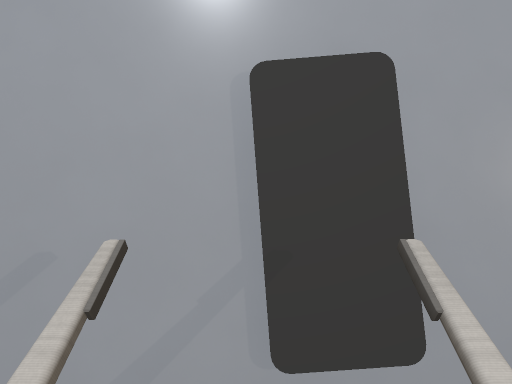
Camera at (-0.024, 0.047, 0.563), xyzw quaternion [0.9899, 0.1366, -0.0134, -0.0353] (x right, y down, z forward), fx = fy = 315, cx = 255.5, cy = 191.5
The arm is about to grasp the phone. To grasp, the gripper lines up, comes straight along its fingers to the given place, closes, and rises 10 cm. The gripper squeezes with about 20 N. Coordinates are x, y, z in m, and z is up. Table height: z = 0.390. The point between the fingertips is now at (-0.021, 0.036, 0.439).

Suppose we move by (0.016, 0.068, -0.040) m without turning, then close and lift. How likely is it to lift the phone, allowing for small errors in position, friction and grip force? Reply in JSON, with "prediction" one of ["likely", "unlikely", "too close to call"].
{"prediction": "too close to call"}

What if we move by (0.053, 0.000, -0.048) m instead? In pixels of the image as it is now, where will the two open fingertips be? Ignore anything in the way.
(256, 262) and (454, 262)

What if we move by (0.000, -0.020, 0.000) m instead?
(111, 293) and (385, 293)

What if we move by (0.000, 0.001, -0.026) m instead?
(150, 237) and (374, 236)
